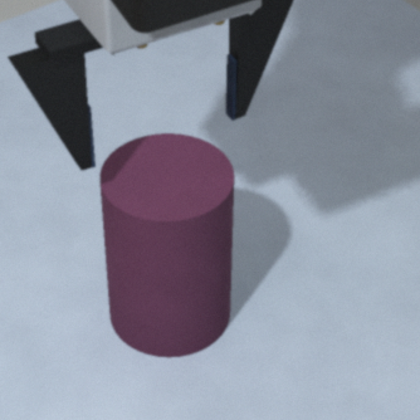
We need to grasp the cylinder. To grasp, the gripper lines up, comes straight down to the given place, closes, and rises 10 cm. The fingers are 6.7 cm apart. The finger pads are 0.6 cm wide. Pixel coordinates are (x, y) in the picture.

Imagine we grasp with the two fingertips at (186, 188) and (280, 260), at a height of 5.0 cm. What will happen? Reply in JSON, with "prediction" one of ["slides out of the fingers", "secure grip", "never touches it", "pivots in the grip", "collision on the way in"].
{"prediction": "slides out of the fingers"}
